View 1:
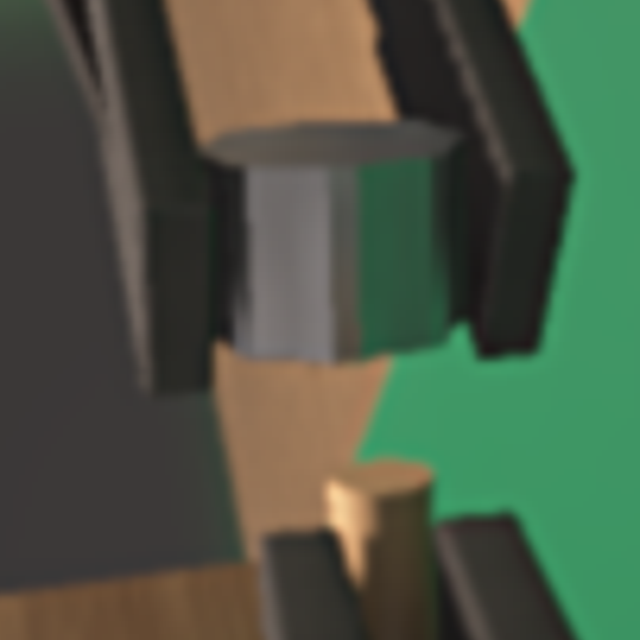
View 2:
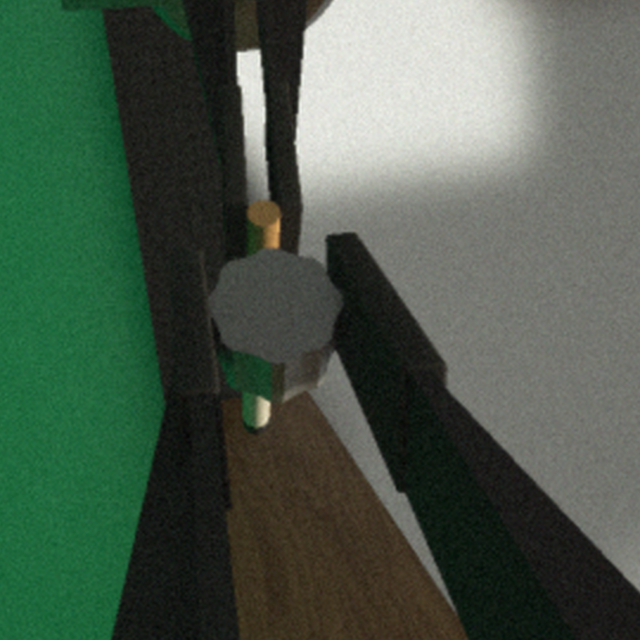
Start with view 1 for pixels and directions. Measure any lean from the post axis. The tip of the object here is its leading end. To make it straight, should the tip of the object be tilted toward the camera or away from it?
The tip should be tilted 2° toward the camera.
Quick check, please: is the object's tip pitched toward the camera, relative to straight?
No
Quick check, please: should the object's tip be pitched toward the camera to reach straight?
Yes
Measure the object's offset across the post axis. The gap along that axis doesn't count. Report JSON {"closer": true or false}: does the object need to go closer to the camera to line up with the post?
{"closer": true}
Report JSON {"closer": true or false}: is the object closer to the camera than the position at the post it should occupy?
{"closer": false}
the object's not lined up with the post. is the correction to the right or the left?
to the right
